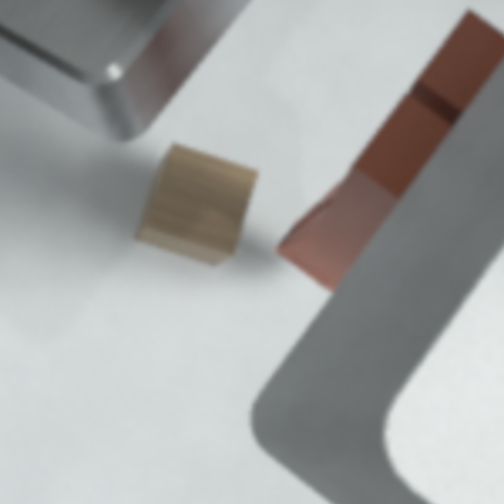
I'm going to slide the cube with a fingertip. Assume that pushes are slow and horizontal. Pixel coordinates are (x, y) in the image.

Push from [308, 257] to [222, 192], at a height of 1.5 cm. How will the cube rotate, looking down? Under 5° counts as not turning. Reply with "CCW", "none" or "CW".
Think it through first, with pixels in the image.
In the image, it goes mostly left.
The center of mass is at [194, 206].
The push's line passes above the center of mass.
Pushing left, above the center of mass, turns it counterclockwise.
Answer: CCW
